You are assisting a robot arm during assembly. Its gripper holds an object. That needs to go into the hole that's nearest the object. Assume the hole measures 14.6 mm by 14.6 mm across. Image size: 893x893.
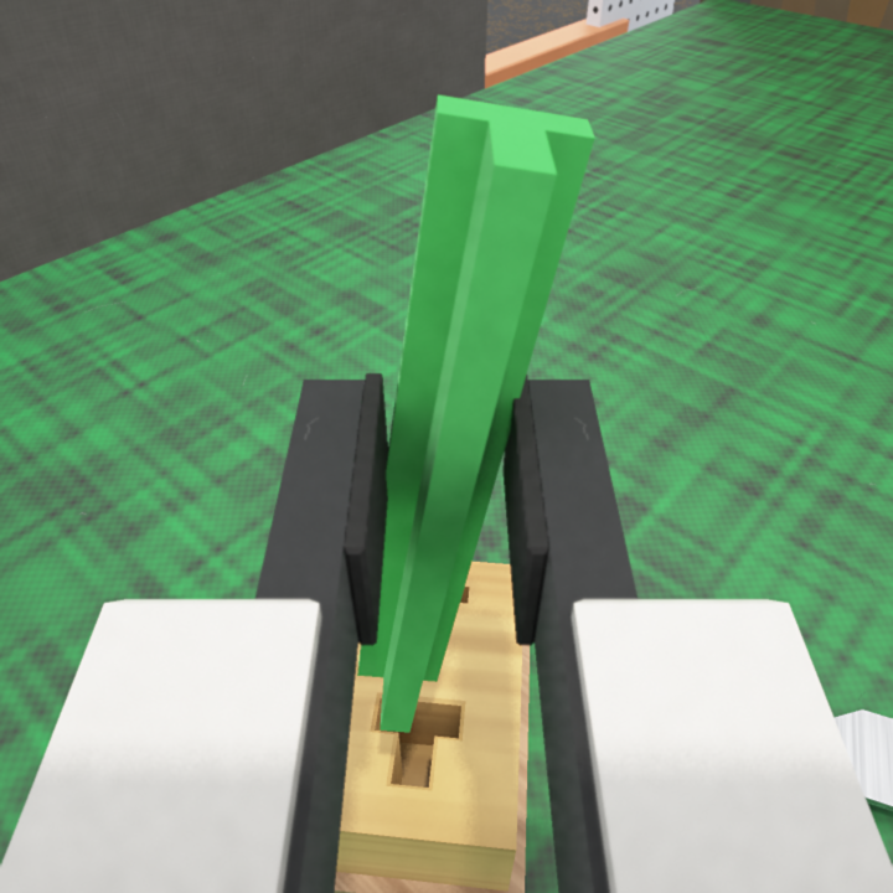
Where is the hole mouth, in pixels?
[415, 740]
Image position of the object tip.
[396, 691]
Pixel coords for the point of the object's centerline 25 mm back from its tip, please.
[417, 599]
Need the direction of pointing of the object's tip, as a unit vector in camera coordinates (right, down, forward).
[-0.15, 0.72, 0.67]
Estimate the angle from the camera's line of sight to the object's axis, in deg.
29
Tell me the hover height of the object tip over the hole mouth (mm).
14.9
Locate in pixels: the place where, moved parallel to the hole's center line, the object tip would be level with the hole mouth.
[400, 733]
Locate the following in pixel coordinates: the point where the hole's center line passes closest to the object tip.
[412, 698]
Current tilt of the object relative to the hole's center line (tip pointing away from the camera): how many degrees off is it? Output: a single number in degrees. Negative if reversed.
0
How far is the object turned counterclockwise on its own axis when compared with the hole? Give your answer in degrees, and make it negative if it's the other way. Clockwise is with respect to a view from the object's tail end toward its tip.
6
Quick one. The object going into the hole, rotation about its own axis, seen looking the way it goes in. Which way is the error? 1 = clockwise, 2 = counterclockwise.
2
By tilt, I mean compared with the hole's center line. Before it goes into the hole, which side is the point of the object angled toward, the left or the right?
It's angled toward the left.
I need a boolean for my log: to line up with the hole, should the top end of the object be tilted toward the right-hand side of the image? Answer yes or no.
no
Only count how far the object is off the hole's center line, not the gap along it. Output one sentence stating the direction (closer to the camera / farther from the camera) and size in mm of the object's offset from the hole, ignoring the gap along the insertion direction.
The object is 1.4 mm farther from the camera.
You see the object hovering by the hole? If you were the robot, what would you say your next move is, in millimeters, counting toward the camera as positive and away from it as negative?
+1.4 mm
